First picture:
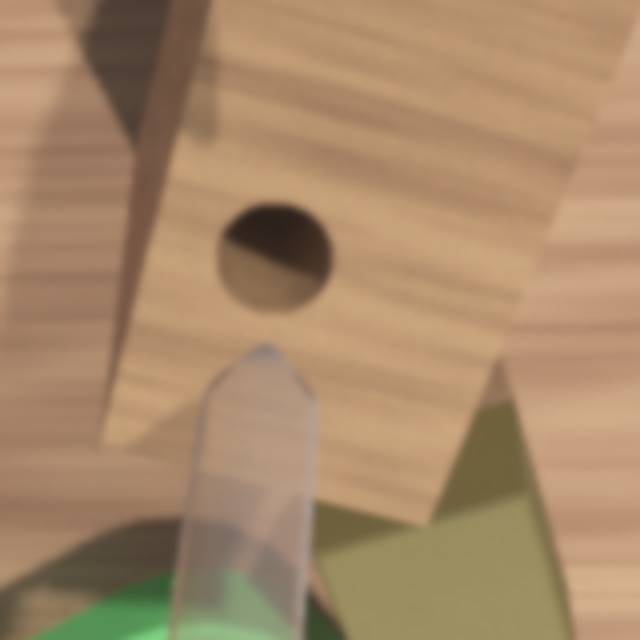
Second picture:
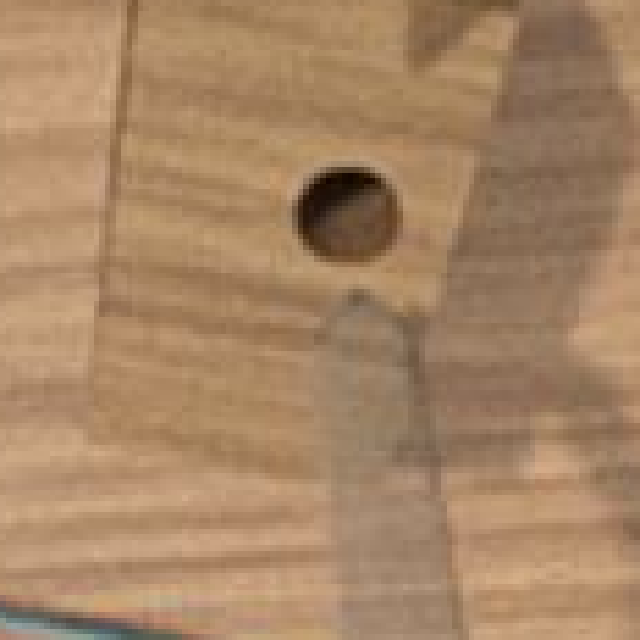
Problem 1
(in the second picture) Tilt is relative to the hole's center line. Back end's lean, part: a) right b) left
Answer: a

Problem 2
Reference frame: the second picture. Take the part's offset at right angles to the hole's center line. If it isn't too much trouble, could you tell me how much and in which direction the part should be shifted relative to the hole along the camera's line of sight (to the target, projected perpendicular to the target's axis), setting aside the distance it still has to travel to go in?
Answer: 0.7 mm away from the camera

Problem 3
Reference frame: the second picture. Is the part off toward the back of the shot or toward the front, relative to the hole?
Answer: Toward the front

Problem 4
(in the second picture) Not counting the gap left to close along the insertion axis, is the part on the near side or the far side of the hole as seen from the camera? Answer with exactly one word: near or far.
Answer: near
